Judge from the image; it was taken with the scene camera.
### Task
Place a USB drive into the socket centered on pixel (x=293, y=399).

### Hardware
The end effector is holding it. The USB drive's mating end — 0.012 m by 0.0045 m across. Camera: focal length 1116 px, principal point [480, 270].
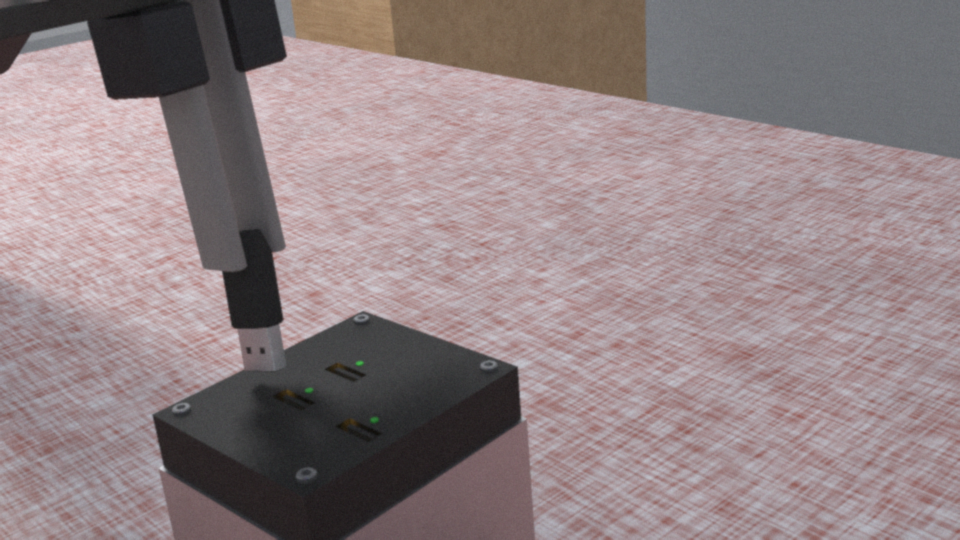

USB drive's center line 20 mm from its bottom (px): [252, 295]
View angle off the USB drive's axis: 79°
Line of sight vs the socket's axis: 61°
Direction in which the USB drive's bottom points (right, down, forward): [0.14, 0.98, 0.13]
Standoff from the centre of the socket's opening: 5 mm
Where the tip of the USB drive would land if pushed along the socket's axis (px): [268, 387]

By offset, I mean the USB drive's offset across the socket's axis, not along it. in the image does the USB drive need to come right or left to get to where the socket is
right

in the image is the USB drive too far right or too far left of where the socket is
too far left

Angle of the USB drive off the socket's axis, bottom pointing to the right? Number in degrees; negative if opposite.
0

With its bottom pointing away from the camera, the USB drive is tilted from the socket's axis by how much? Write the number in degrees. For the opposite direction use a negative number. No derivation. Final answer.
-16

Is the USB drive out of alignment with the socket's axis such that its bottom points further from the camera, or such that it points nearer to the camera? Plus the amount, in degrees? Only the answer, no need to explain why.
16° nearer

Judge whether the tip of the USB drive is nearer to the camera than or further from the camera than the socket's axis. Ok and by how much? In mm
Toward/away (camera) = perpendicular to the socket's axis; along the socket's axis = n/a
9 mm further

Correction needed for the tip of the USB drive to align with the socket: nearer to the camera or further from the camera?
Nearer
